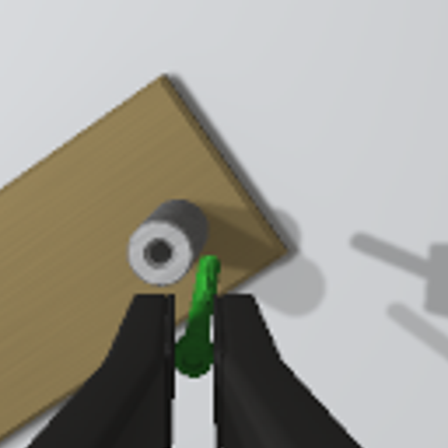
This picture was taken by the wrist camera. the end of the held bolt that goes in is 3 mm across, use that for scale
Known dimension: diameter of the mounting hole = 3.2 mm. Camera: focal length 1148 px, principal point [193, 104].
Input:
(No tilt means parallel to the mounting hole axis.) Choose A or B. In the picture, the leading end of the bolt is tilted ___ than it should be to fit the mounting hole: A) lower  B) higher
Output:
B

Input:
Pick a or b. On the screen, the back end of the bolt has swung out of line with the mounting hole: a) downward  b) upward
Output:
a

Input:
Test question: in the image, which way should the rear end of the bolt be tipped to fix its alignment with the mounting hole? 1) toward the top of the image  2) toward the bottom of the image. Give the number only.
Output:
1

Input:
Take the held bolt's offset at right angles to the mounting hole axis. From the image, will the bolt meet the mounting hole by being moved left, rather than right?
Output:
Yes

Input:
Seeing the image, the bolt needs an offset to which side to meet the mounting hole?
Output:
The left

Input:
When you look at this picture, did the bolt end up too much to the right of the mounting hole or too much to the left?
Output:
right

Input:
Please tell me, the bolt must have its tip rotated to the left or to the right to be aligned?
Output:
To the right.
